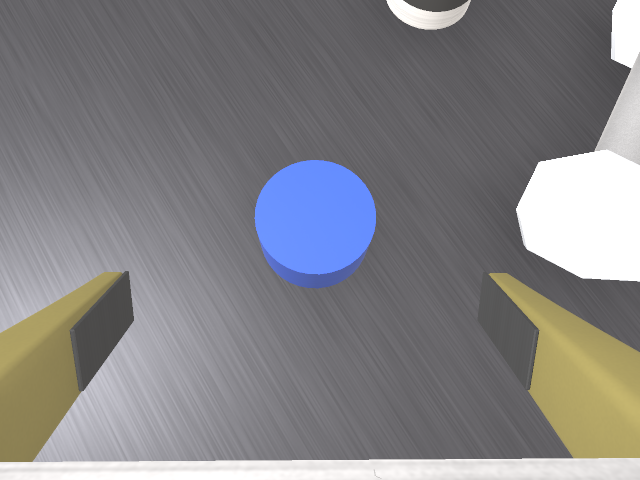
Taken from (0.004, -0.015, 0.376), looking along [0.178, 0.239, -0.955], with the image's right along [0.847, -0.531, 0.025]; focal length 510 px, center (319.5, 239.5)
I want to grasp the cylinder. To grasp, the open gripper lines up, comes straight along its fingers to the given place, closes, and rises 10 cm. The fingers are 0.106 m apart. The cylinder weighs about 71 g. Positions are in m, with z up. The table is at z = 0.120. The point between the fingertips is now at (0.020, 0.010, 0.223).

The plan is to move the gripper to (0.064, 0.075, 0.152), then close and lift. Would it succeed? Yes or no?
No
